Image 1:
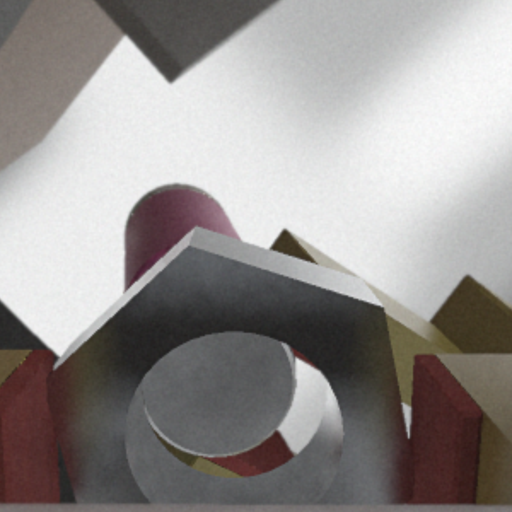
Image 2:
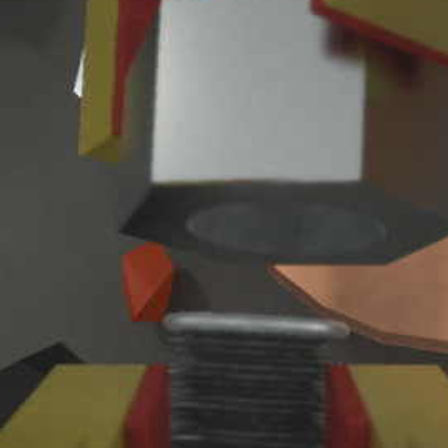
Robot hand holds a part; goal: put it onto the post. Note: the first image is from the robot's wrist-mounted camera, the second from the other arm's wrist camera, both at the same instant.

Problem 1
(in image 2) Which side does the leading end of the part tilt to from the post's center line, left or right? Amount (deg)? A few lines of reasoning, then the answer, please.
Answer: Leading end at (286, 230)
20 mm back along its center line: (292, 73)
If it were straight, that would be at (295, 66)
The difference has a component of 1.8 px left
At about 8.07 px/mm, that's 1.8 / 8.07 = 0.2 mm
Its back end leans asin(0.2 / 20) = 1° that way, so its leading end points right
=> Right, 1°

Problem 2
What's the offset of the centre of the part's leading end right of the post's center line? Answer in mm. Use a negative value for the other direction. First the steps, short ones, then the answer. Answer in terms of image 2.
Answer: Leading end at (286, 230), post at (256, 319)
Gap along the axis ≈ 11.1 mm
Pushed straight on, it lands at (281, 320)
Its miss has a component of 24.6 px right
Scale that way ≈ 8.07 px/mm
Offset = 24.6 / 8.07 = 3.0 mm
=> 3.0

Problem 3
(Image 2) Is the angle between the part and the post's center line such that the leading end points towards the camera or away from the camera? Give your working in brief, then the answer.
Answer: Leading end at (286, 230)
20 mm back along its center line: (292, 73)
If it were straight, that would be at (295, 66)
The difference has a component of 6.0 px away from the camera
At about 2.52 px/mm, that's 6.0 / 2.52 = 2.4 mm
Its back end leans asin(2.4 / 20) = 7° that way, so its leading end points towards the camera
=> Towards
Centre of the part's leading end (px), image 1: (234, 390)
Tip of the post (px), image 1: (218, 384)
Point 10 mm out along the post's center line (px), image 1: (224, 408)
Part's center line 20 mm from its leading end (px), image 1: (234, 437)
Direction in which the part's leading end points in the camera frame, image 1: [-0.04, -0.27, 0.96]
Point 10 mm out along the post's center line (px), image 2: (261, 237)
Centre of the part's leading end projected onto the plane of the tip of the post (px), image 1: (227, 365)
